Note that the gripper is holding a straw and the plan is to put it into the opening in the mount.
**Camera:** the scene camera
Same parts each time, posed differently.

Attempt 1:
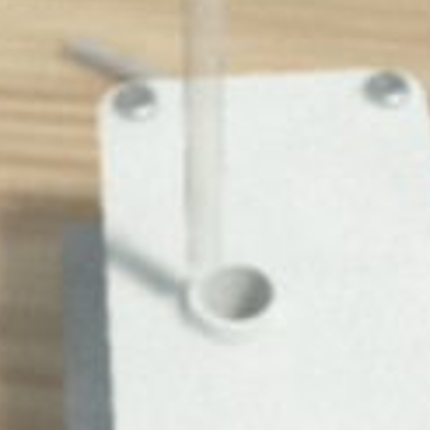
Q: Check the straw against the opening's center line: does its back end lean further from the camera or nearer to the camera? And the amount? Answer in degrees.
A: 0.0°
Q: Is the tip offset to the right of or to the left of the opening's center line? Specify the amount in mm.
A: Left, 4.3 mm
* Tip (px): (204, 259)

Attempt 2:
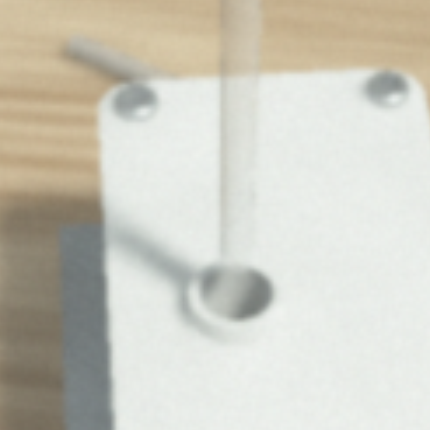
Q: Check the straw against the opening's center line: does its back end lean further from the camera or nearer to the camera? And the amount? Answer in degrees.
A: 0.0°
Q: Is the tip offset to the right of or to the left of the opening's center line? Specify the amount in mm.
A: 0.0 mm
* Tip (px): (236, 260)

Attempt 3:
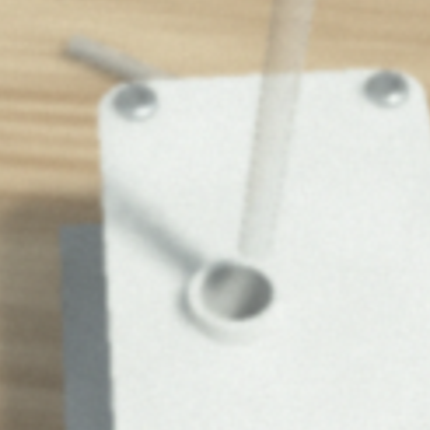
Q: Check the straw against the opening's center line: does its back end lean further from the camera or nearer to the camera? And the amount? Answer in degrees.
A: Nearer, 0.4°
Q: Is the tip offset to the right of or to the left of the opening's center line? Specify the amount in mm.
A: Right, 2.3 mm
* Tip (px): (255, 248)

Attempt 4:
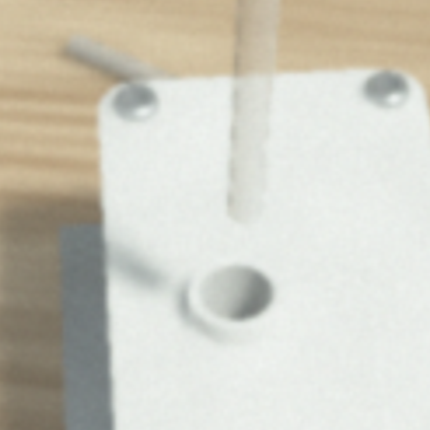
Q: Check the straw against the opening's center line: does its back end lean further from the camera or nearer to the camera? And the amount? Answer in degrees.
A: Nearer, 1.1°
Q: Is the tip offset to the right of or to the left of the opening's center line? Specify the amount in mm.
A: Right, 1.0 mm
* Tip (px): (245, 211)

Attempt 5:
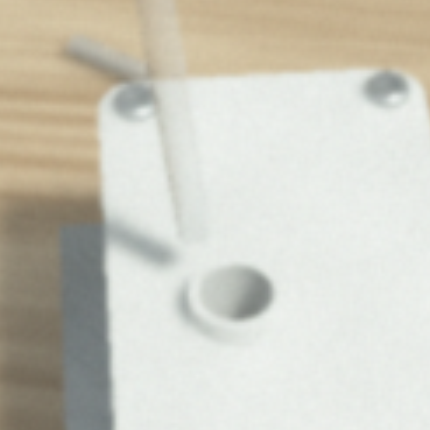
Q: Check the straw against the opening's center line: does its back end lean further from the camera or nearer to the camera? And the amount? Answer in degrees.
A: Further, 0.1°
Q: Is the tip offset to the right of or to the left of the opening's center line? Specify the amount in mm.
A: Left, 5.5 mm
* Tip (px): (195, 232)

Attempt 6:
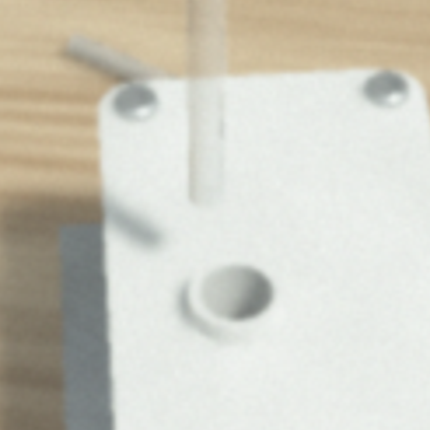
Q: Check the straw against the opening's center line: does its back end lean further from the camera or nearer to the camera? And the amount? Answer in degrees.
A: 0.0°
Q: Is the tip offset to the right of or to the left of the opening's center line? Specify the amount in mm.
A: Left, 4.1 mm
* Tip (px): (206, 196)

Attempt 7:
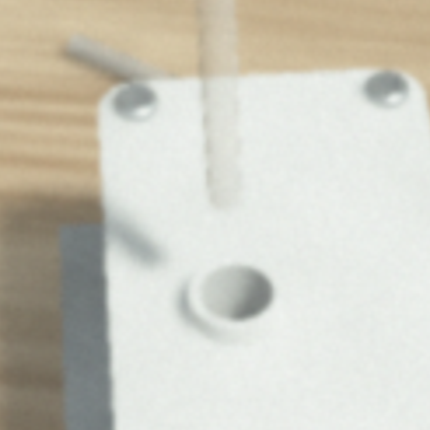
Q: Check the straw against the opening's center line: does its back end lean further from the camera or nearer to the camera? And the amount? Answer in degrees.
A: Further, 10.5°
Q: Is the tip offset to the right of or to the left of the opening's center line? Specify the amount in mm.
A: Left, 1.5 mm
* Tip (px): (225, 200)

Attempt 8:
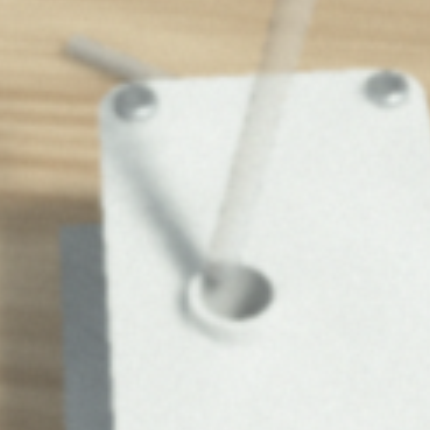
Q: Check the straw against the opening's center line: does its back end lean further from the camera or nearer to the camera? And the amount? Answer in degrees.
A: Further, 10.4°
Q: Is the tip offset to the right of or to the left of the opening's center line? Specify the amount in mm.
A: Left, 2.1 mm
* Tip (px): (220, 270)
